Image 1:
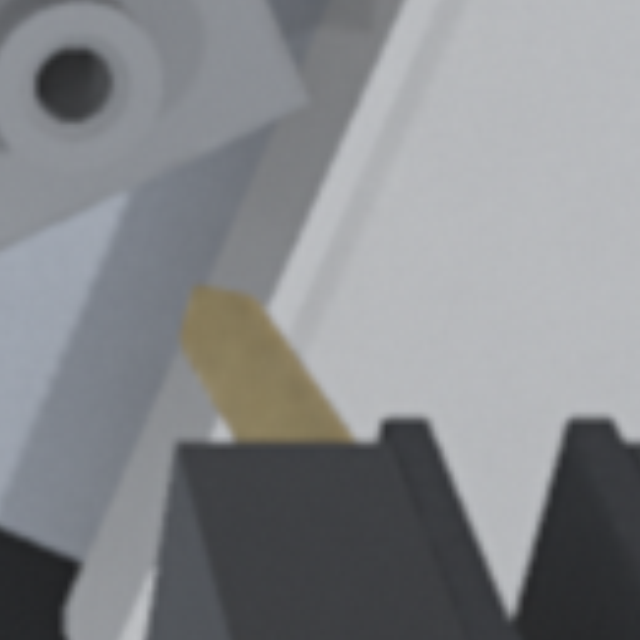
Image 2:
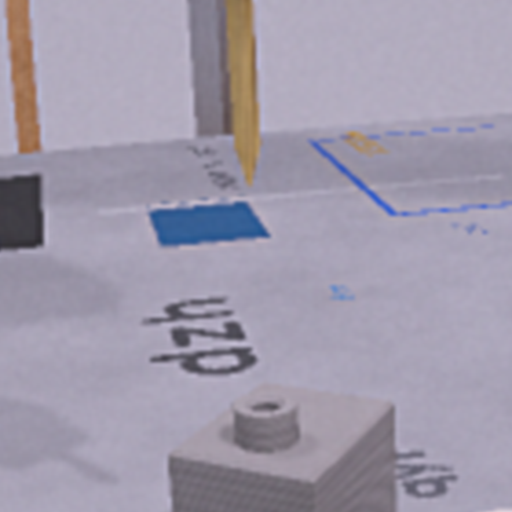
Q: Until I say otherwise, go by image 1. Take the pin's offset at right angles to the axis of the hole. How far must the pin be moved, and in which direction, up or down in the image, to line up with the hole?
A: 0.9 mm up
